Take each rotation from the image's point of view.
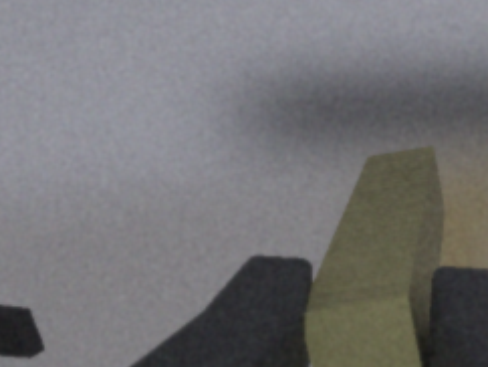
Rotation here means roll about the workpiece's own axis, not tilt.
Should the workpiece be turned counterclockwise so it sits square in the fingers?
No
